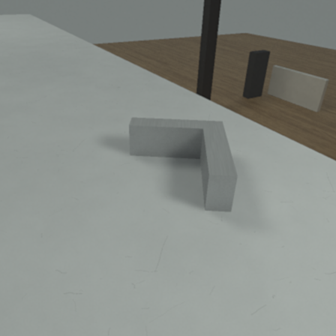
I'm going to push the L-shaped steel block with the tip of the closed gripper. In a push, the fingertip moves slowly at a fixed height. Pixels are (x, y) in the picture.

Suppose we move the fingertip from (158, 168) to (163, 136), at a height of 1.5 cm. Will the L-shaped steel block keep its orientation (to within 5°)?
No.
